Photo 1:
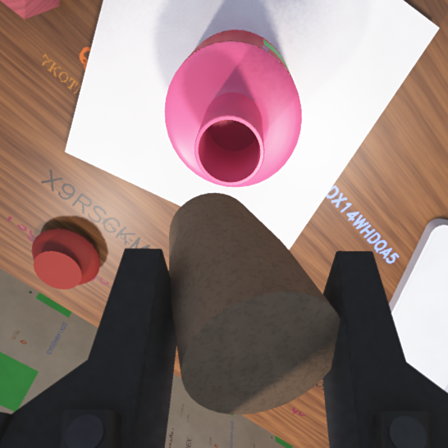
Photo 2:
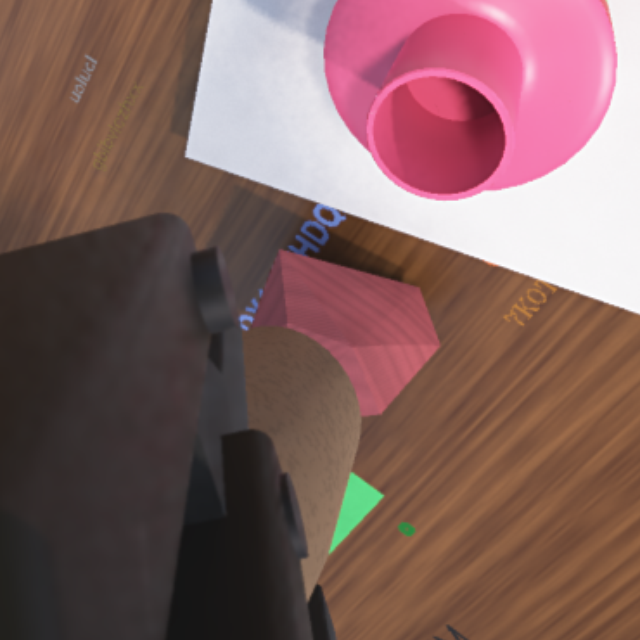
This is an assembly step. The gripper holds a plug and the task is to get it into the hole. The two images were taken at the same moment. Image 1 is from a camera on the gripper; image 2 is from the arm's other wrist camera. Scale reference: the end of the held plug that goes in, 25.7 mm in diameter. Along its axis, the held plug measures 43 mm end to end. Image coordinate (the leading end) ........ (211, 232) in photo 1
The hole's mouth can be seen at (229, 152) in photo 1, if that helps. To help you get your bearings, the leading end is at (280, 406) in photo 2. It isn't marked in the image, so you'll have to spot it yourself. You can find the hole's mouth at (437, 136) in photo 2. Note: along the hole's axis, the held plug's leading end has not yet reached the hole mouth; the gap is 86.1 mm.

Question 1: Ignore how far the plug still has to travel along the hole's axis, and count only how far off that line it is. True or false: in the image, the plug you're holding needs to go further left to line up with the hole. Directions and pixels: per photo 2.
False

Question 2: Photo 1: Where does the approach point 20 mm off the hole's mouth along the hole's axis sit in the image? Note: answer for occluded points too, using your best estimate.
(227, 169)

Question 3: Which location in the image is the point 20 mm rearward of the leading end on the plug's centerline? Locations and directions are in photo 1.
(231, 279)

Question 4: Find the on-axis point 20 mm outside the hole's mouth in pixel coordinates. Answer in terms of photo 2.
(424, 176)

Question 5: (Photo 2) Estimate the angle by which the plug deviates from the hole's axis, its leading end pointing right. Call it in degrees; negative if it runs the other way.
8

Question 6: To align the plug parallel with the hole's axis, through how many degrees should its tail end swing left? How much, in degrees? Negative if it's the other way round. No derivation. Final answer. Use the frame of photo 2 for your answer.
-8

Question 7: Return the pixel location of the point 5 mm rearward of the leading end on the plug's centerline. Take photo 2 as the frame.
(266, 422)

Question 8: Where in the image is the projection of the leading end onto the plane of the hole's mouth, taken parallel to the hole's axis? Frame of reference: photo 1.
(228, 130)

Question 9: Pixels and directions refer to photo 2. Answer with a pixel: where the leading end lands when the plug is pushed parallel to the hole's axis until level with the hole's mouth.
(395, 142)

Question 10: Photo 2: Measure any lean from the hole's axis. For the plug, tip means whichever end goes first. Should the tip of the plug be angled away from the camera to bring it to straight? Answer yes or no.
no

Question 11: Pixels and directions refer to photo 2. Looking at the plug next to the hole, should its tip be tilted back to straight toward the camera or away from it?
Its tip should be tilted back toward the camera.

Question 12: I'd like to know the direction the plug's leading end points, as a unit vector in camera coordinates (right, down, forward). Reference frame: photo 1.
[-0.29, -0.59, 0.75]

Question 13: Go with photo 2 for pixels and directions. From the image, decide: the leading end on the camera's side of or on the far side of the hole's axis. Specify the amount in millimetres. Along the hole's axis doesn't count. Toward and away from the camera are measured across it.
4.8 mm to the far side

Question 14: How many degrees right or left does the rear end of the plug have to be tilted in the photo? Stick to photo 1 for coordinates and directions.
16° left.

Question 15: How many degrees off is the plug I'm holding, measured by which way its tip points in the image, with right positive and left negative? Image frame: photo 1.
-16°

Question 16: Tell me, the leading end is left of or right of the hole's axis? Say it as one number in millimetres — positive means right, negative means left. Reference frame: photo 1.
-1.7

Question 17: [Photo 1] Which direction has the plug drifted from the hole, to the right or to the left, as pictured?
It has drifted to the left.
